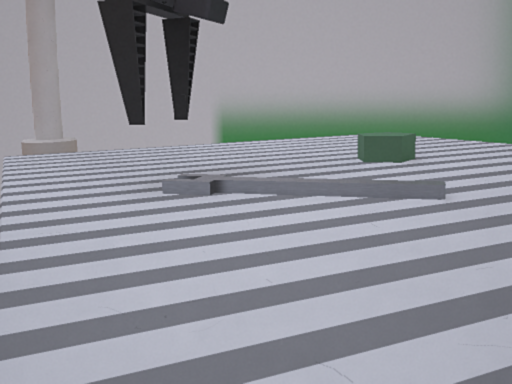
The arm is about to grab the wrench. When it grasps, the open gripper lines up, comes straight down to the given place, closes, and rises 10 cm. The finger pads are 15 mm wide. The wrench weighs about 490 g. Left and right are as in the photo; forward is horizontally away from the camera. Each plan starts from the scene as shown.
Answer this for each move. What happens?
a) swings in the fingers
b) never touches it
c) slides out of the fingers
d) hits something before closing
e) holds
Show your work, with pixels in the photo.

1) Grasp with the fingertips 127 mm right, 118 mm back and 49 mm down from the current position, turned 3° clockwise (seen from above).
Open fingertips: [268, 192] and [300, 174]
Their height above the table: 9 mm
Way in: clear.
The fingers overlap it by 3 mm from their tips.
Width at the pads: 20 mm
Once gripped, the pads press on it head-on.
Weight: about 490 g
Center of mass: [286, 186], 1 mm horizontally from the middle of where it's gripped
The pads can hold that.
Answer: e

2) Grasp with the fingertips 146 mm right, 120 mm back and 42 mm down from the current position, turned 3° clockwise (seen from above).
Open fingertips: [293, 182] and [321, 166]
Their height above the table: 17 mm
Way in: clear.
Between the pads: nothing. They close 5 mm short of it.
Answer: b

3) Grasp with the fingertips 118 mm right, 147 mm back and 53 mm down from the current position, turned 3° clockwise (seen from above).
Open fingertips: [257, 203] and [294, 182]
Their height above the table: 6 mm
Way in: clear.
The fingers overlap it by 6 mm from their tips.
Width at the pads: 19 mm
Once gripped, the pads press on it head-on.
Weight: about 490 g
Center of mass: [286, 186], 2 mm horizontally from the middle of where it's gripped
The pads can hold that.
Answer: e
